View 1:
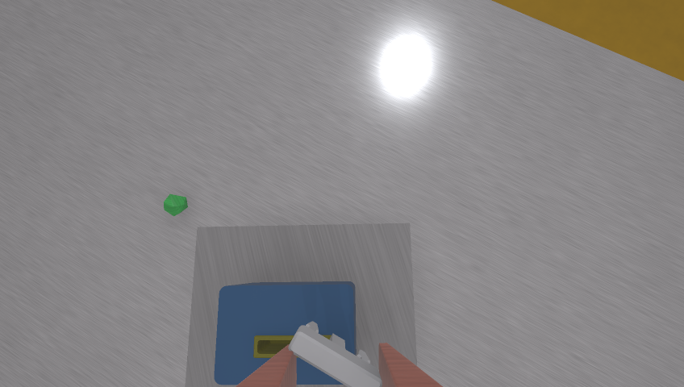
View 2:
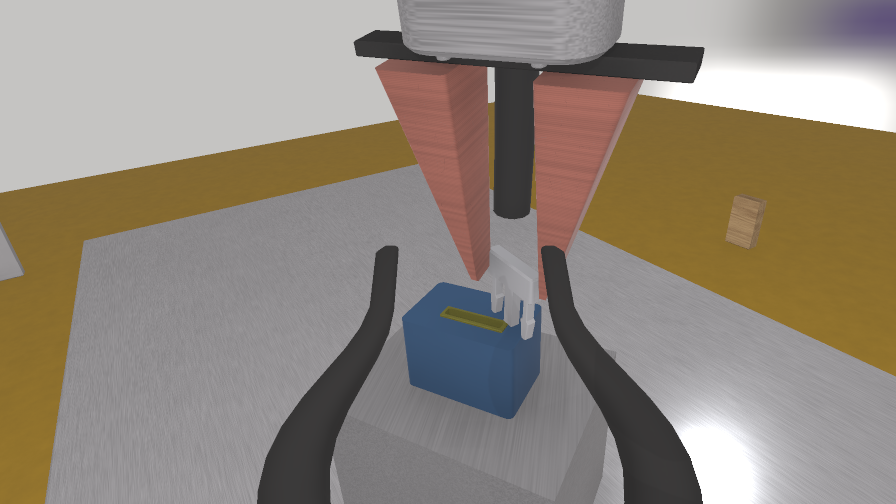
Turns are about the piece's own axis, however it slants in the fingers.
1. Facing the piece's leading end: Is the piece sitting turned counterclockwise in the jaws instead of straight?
Yes

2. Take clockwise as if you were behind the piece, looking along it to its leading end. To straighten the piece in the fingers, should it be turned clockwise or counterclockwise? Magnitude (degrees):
Counterclockwise, 30°

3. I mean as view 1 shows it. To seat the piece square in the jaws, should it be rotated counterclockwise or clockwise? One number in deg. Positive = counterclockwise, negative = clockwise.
30
